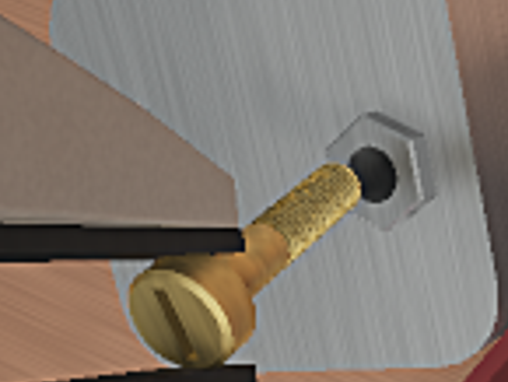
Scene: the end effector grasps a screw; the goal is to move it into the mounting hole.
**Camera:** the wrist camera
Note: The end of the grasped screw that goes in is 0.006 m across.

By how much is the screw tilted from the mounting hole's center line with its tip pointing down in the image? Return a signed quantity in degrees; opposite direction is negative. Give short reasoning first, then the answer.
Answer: Tip at (339, 184)
30 mm back along its center line: (184, 317)
If it were straight, that would be at (156, 243)
The difference has a component of 79.1 px down in the image
At about 10.72 px/mm, that's 79.1 / 10.72 = 7.4 mm
Its rear end leans asin(7.4 / 30) = 14° that way, so its tip points up in the image
Answer: -14
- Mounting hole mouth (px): (372, 174)
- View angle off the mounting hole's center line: 35 degrees
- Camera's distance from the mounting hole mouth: 14.9 cm
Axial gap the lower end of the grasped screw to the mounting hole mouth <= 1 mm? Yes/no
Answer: No
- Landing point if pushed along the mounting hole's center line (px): (370, 174)
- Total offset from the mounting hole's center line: 0.2 mm
